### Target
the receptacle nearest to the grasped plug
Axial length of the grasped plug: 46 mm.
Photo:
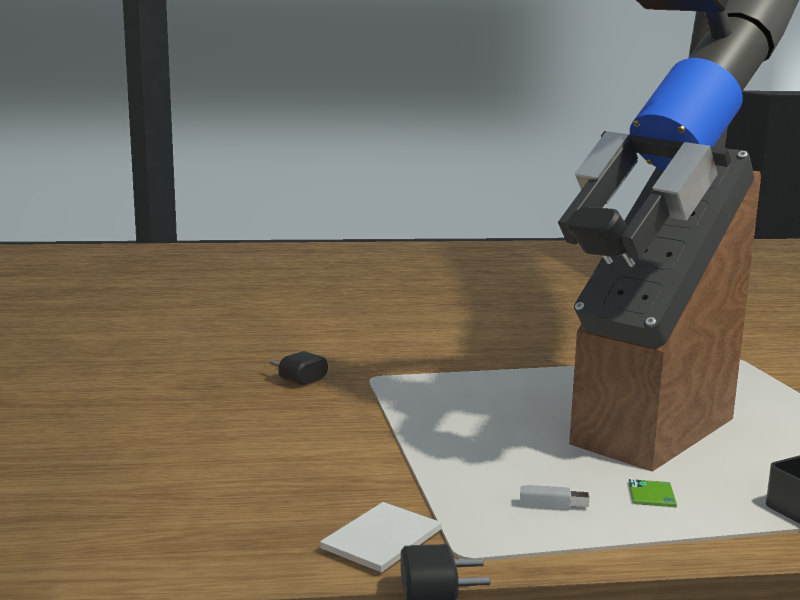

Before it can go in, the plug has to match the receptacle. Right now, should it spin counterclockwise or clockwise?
counterclockwise
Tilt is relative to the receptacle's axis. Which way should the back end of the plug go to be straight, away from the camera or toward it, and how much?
Toward the camera, 6 degrees.
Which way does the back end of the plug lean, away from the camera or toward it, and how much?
Away from the camera, 6 degrees.
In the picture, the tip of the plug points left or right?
right
